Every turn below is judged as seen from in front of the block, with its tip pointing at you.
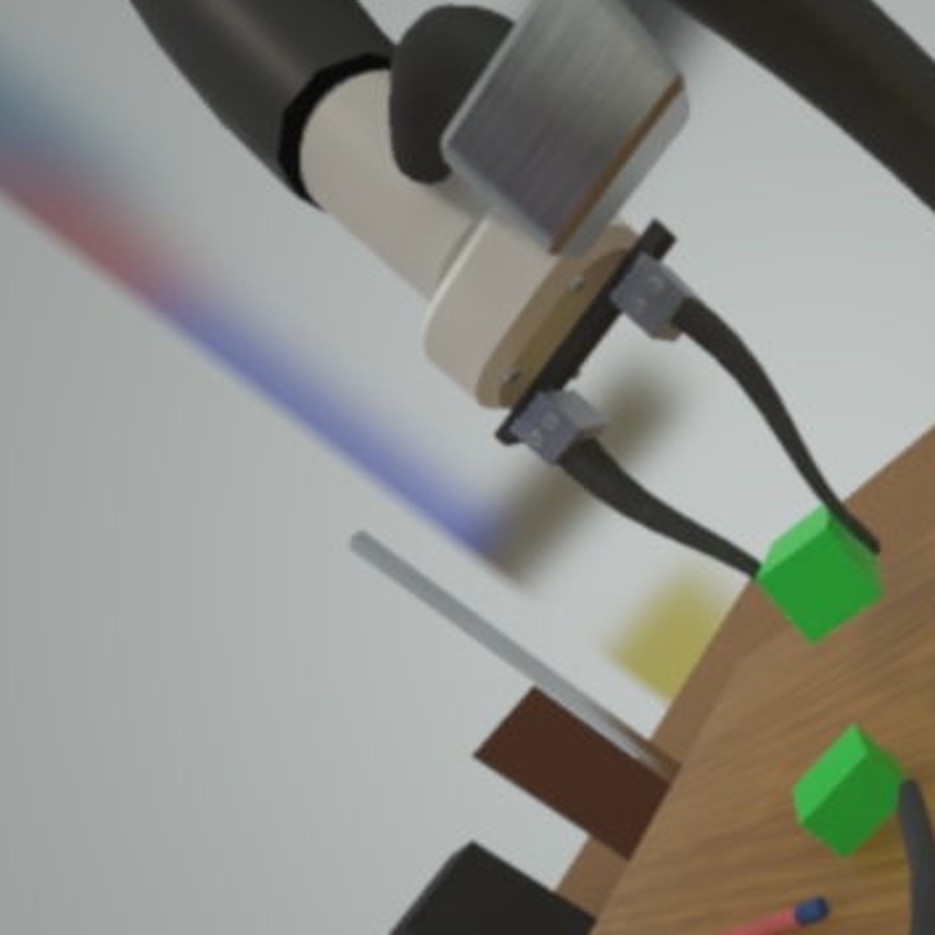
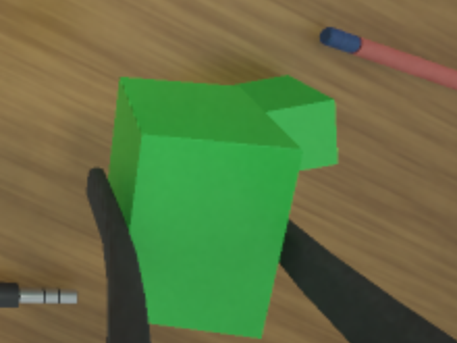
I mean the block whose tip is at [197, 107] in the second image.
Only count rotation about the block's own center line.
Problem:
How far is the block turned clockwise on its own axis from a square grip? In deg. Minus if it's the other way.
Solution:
8
